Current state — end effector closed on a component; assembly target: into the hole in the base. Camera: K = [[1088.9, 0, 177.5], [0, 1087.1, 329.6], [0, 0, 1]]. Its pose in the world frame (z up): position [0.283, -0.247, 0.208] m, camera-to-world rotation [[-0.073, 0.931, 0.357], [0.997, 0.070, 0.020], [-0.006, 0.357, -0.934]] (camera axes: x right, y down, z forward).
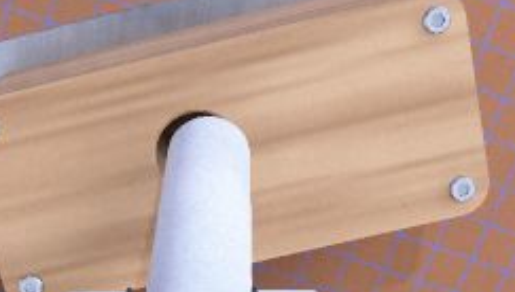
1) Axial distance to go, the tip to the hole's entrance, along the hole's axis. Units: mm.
Unclear when looking along the axis: probably 1 to 23 mm. A side view would settle it.
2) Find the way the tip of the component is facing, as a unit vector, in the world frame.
[-0.18, 0.03, -0.98]
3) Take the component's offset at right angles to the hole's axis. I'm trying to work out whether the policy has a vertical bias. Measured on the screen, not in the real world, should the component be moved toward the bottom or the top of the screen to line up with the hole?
Bottom
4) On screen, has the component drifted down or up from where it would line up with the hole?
Up
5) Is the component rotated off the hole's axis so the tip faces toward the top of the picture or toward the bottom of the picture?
Up
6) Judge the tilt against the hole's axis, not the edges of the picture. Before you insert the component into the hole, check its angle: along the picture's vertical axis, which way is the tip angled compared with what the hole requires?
Up
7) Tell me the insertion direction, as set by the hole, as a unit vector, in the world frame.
[0.00, 0.00, -1.00]
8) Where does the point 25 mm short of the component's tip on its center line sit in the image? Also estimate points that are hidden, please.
(204, 211)
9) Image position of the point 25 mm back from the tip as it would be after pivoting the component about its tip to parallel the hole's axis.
(212, 185)
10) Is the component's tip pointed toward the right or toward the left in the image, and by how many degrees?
Toward the right, 3°
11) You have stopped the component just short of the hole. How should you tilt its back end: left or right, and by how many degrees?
Right, 3°
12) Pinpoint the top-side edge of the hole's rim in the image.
(197, 112)
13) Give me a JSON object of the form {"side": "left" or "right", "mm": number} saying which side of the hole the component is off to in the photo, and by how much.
{"side": "right", "mm": 1.9}
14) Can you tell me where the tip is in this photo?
(208, 153)
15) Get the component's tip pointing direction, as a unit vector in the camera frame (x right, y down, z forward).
[0.05, -0.52, 0.85]
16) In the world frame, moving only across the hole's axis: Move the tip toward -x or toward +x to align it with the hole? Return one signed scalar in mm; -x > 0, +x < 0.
-2.8
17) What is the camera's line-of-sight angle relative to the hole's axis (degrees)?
12
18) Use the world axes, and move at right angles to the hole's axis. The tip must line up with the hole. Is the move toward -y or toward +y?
-y
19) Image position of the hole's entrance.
(197, 154)
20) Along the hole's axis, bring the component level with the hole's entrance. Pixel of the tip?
(207, 141)
